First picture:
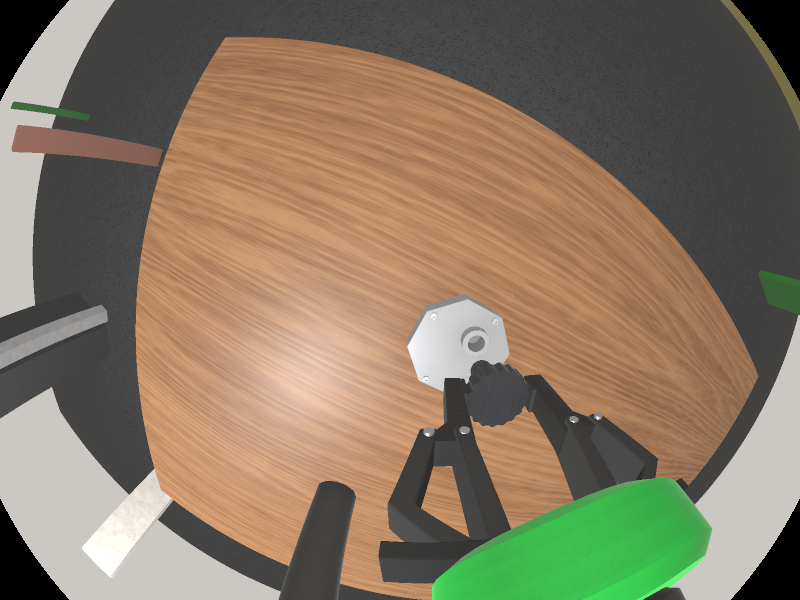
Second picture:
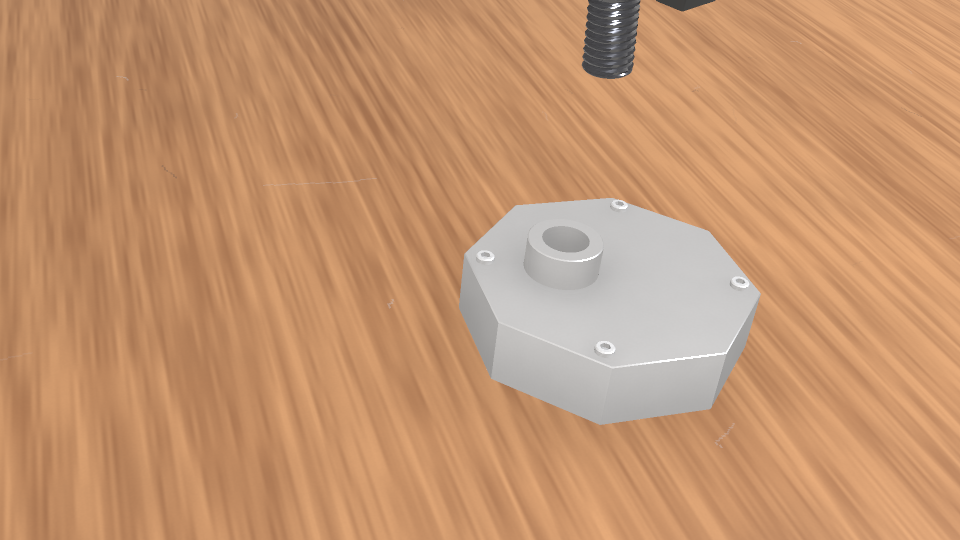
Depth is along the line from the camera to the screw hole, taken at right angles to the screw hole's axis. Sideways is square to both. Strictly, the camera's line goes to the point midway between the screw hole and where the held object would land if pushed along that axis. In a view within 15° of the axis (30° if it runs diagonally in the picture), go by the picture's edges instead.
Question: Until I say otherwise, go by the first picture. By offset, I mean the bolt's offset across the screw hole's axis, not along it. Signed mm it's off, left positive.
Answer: 6.0 mm
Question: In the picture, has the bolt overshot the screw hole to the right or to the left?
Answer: It has overshot to the left.
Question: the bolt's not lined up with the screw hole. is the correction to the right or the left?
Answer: to the right
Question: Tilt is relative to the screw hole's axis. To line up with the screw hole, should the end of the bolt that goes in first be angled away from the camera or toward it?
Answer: toward
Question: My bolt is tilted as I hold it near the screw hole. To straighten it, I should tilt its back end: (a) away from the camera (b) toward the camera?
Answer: a
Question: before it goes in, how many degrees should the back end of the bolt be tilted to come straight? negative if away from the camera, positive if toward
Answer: -2°
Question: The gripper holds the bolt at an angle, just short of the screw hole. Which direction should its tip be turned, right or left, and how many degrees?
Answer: Right, 4 degrees
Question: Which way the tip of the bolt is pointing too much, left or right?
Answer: It points too much to the left.
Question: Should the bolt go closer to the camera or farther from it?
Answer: Farther
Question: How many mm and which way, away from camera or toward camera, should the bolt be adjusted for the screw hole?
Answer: 14.0 mm away from the camera.
